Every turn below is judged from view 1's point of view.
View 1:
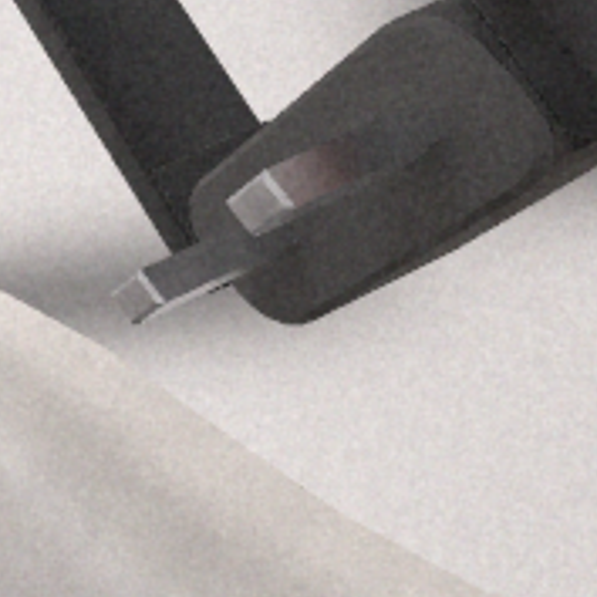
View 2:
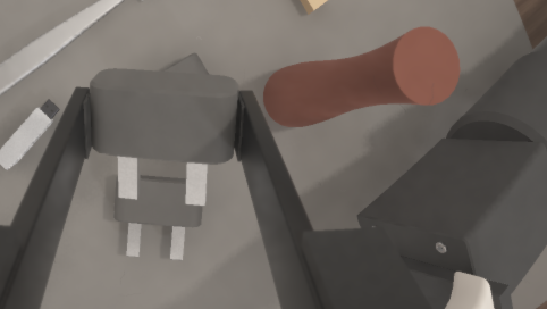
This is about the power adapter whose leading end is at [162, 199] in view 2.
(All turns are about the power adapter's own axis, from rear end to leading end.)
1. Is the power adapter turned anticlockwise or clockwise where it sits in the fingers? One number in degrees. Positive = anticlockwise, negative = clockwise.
+8.8
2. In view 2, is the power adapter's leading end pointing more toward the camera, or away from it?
away
